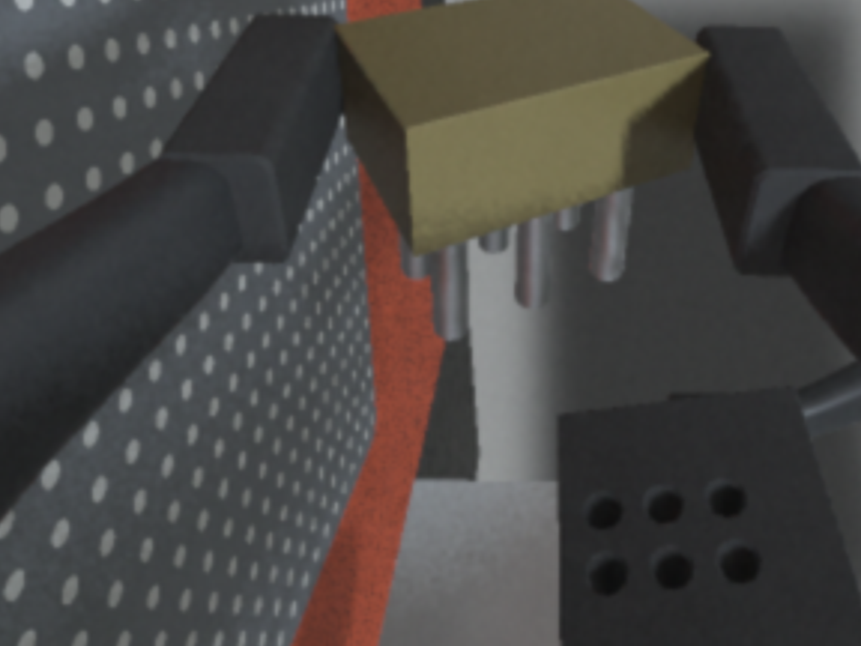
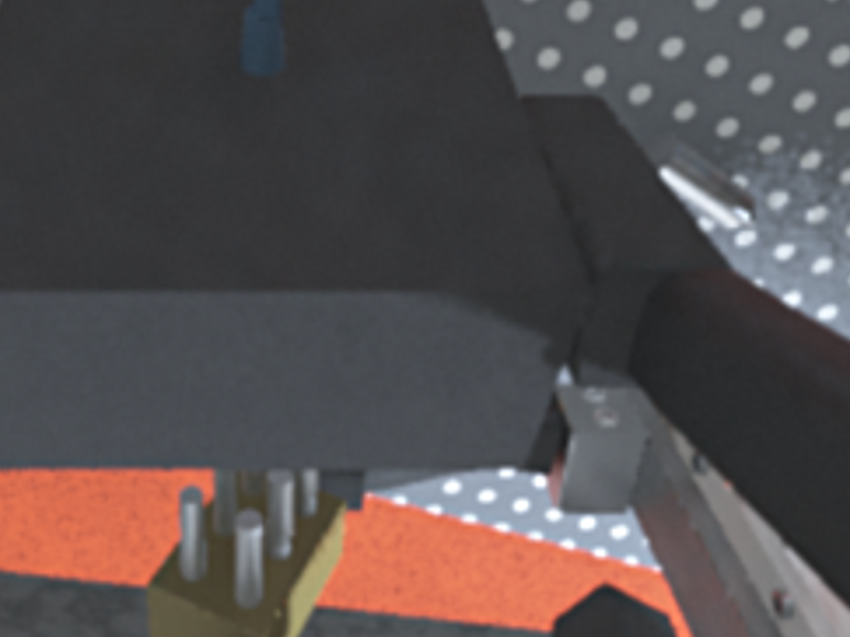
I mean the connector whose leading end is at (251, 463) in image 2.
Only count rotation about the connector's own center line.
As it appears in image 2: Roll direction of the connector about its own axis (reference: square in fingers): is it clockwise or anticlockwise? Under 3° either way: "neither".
Clockwise
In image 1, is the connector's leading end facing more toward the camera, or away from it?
Away
